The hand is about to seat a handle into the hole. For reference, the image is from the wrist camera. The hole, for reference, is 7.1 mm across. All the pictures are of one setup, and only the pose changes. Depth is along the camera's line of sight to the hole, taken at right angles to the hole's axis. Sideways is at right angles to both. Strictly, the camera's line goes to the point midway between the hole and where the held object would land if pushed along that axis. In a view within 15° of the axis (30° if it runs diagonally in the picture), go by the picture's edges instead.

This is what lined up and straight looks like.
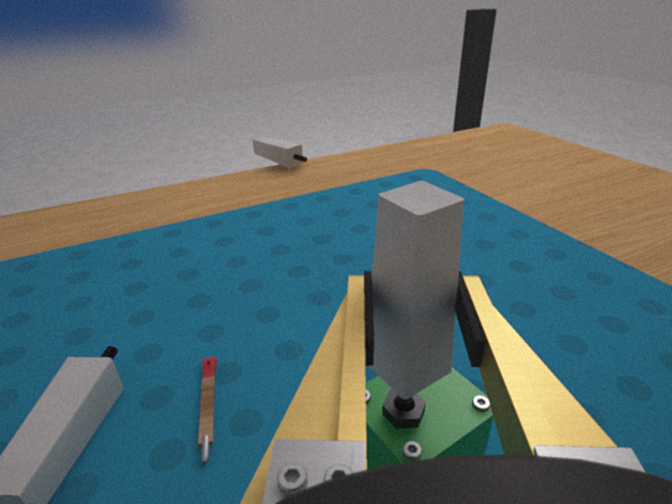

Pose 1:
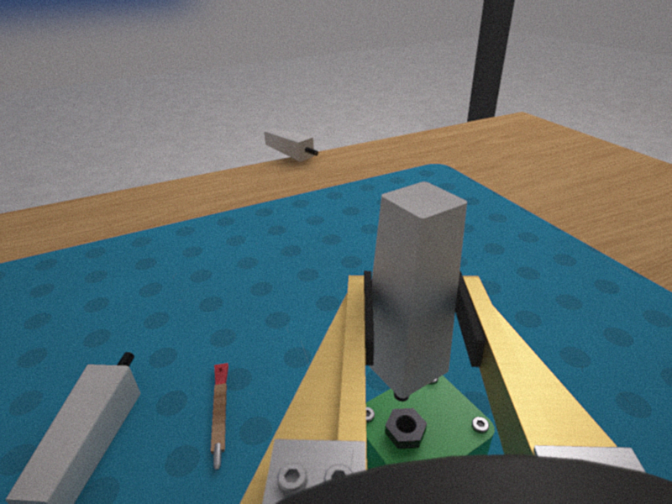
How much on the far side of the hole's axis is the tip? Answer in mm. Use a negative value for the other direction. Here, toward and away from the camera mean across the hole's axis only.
1
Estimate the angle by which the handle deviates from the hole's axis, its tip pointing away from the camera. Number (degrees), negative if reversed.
-2
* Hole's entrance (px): (406, 424)
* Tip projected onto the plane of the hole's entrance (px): (399, 421)
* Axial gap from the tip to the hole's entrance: 15 mm

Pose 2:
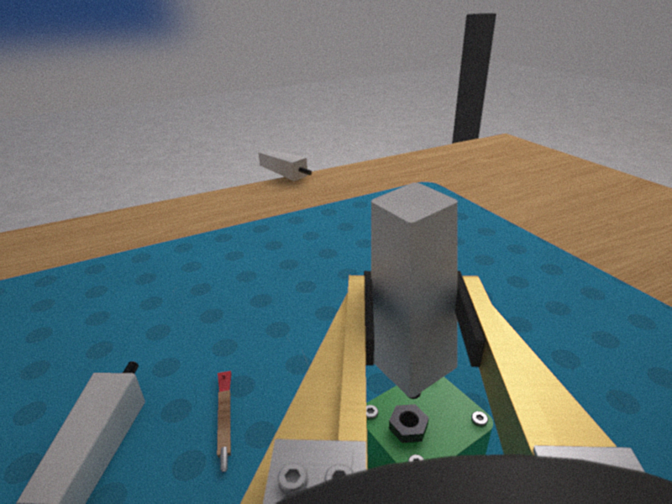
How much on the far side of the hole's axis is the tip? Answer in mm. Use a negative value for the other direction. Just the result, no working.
-4
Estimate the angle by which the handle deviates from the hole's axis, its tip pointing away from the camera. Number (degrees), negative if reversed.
4
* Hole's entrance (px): (409, 419)
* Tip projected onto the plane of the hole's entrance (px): (409, 427)
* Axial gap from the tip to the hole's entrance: 20 mm

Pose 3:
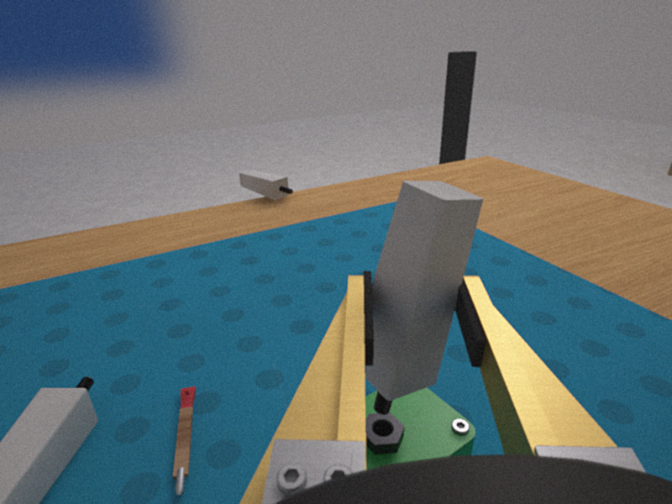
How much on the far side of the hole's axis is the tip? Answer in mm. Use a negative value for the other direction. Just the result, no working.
-1
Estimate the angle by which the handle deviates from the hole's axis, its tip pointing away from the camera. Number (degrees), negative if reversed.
-5
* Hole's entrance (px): (382, 427)
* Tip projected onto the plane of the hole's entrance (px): (380, 430)
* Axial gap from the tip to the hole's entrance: 10 mm

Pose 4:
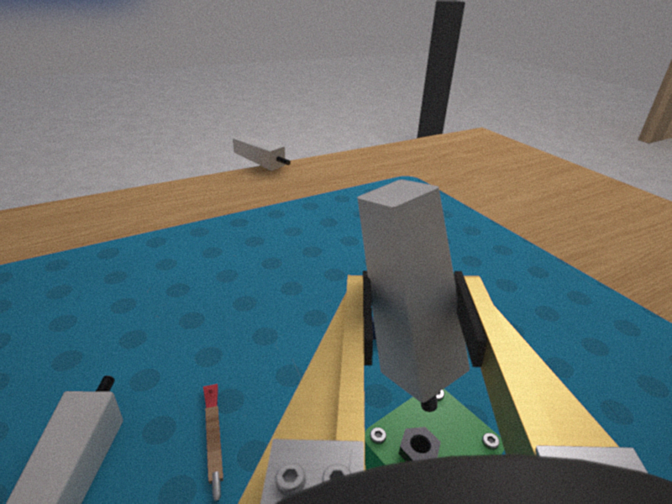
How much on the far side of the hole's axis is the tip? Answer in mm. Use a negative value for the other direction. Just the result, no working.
0
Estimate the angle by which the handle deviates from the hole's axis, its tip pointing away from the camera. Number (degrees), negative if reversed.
-3
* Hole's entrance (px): (420, 443)
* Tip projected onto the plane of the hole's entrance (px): (420, 444)
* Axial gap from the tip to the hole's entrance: 22 mm

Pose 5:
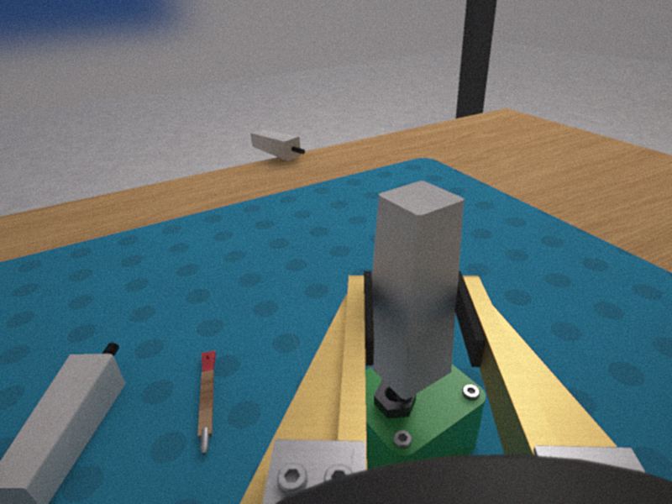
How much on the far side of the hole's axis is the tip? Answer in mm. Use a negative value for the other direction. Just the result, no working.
-4
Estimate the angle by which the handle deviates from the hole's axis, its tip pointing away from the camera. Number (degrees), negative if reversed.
-2
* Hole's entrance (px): (395, 393)
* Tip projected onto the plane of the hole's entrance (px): (404, 402)
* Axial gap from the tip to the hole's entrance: 2 mm

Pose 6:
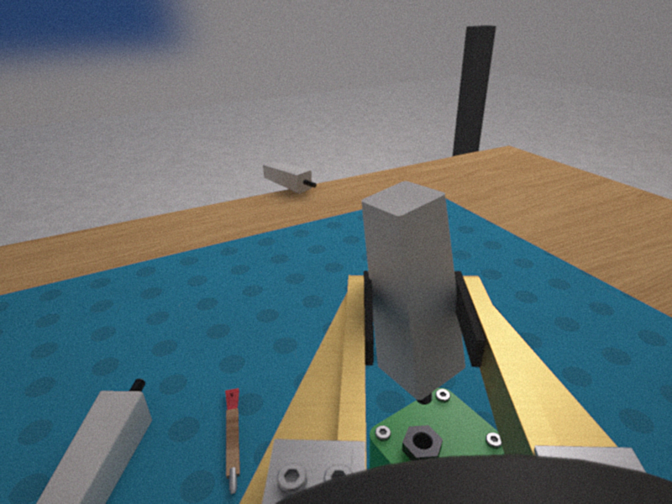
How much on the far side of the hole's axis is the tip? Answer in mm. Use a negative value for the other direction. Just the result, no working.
-2
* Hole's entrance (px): (422, 440)
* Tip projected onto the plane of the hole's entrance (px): (419, 444)
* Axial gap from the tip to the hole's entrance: 26 mm

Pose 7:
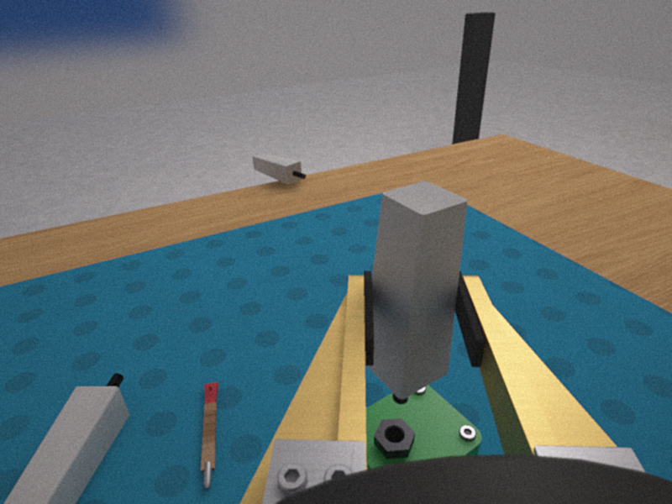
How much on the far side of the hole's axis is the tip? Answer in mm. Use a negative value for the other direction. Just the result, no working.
0
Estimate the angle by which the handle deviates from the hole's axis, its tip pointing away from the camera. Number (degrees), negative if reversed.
0
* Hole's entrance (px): (394, 434)
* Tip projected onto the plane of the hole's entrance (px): (398, 434)
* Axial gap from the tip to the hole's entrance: 21 mm
